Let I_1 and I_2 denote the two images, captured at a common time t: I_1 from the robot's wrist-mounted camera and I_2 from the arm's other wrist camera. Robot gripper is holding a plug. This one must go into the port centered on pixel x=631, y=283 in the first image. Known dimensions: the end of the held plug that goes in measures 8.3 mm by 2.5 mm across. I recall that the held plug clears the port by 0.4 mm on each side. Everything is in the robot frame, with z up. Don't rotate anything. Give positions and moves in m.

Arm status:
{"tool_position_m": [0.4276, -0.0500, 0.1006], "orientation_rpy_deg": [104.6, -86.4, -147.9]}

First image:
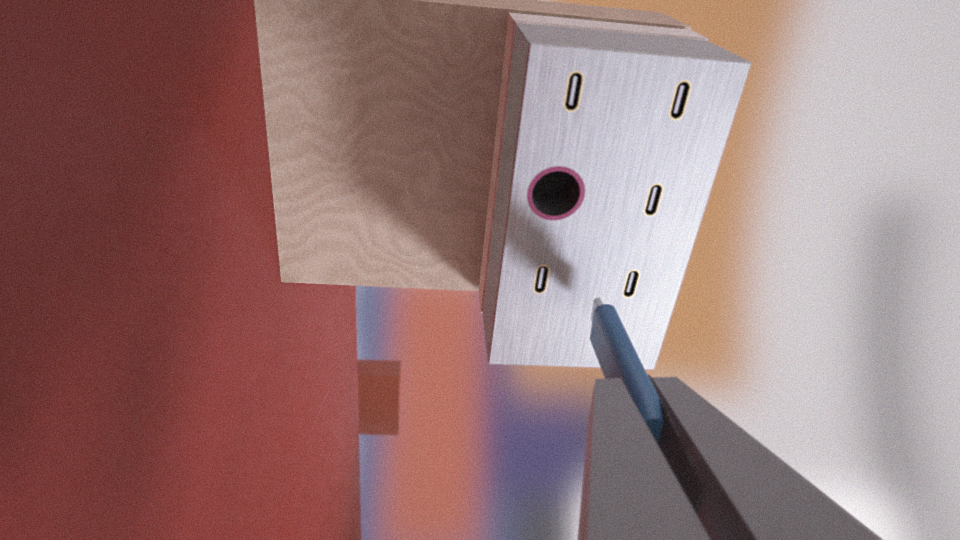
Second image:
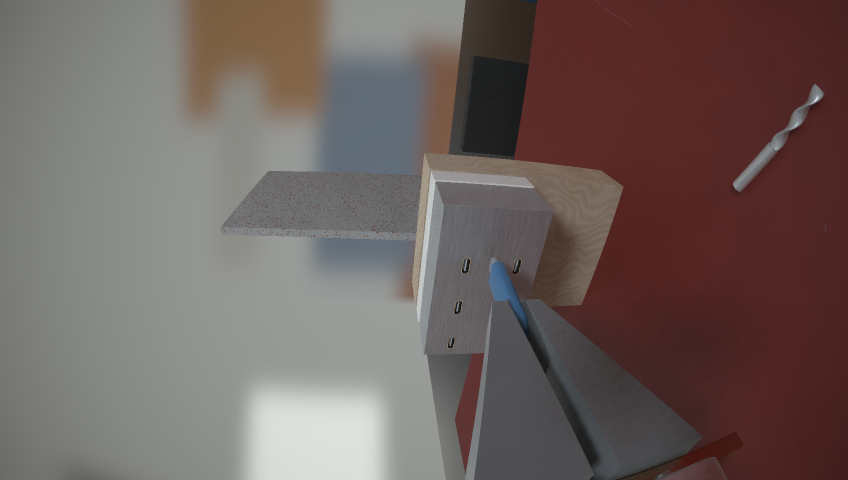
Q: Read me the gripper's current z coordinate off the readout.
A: 0.1006 m
